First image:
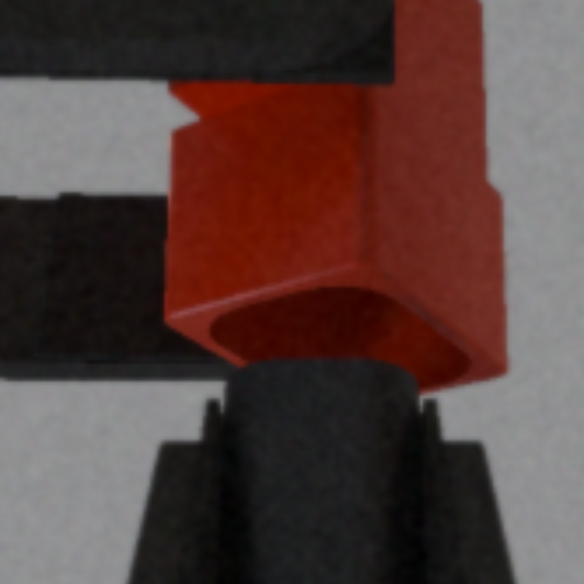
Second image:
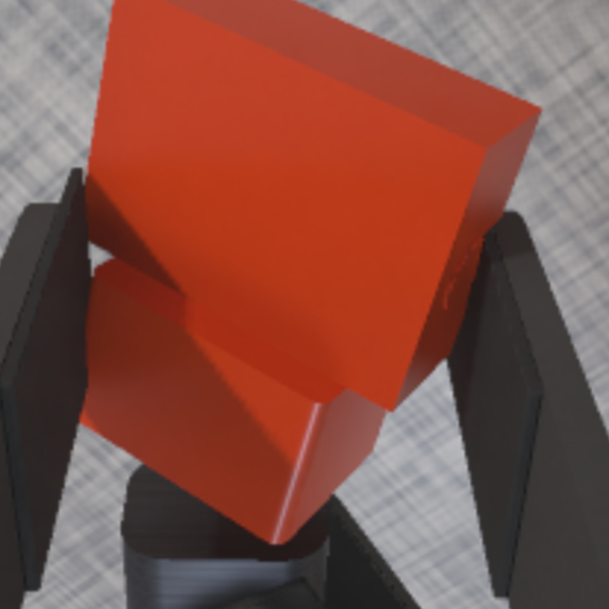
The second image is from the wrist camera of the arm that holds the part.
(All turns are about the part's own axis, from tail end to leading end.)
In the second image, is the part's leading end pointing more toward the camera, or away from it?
away
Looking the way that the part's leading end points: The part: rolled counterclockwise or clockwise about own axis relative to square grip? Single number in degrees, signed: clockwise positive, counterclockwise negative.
+32
